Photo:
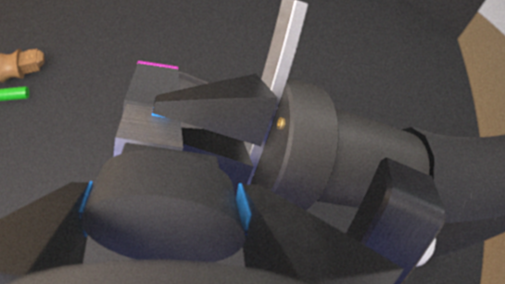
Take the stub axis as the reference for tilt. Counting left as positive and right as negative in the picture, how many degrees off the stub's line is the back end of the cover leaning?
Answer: 2°
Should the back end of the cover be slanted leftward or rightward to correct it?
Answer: It should be slanted rightward.
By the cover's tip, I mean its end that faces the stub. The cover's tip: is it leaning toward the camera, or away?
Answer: away
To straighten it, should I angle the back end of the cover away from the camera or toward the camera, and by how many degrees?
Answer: Away from the camera, 2 degrees
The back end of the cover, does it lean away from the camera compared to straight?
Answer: No
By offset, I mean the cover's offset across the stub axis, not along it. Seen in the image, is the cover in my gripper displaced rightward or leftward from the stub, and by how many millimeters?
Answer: Rightward, 7.7 mm
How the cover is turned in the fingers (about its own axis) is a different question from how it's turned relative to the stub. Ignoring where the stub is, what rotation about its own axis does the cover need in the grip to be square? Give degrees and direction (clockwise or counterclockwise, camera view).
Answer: 8° counterclockwise
